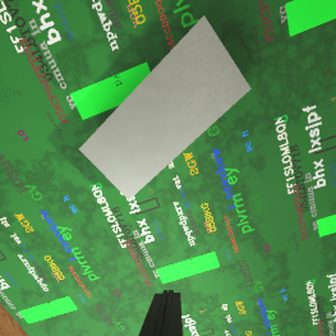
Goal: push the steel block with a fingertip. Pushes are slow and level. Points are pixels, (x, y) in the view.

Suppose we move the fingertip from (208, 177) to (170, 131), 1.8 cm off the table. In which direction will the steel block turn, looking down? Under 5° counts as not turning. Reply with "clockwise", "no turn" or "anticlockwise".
no turn

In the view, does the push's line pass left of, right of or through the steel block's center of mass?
Through it

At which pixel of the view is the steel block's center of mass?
(164, 120)

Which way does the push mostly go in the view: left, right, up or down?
up
